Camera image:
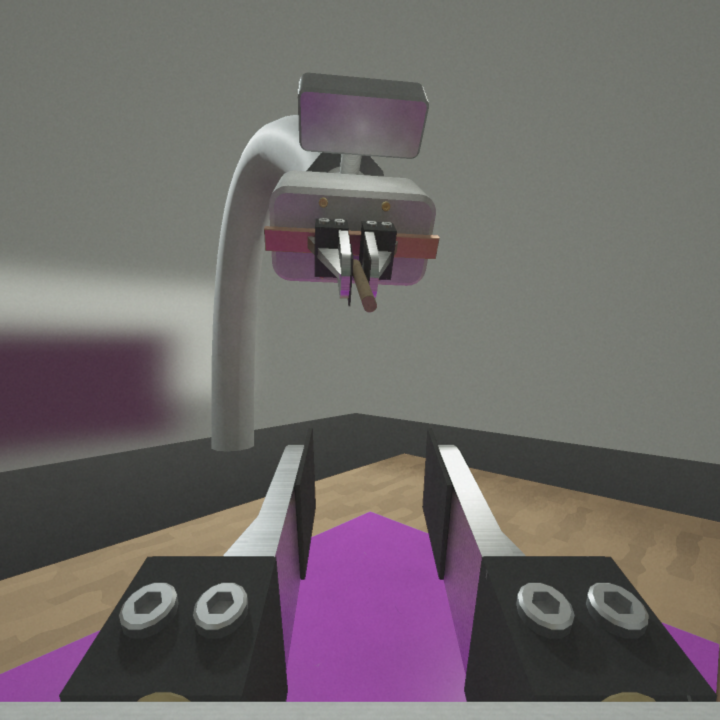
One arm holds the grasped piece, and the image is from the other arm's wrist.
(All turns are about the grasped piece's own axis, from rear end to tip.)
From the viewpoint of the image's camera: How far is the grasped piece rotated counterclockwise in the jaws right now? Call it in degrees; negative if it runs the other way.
+22
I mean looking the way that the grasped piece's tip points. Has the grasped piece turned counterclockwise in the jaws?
no
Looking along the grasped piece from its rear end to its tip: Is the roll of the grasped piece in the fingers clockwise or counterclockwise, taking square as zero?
clockwise
